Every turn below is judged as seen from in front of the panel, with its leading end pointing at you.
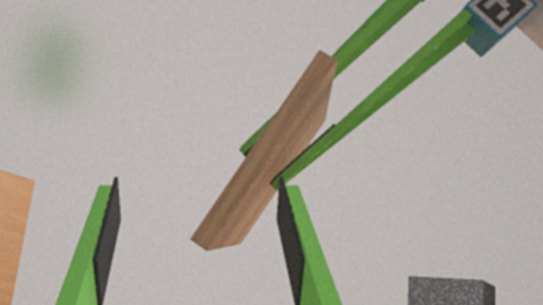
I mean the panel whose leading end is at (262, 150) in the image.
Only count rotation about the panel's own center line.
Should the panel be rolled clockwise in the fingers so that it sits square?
Yes
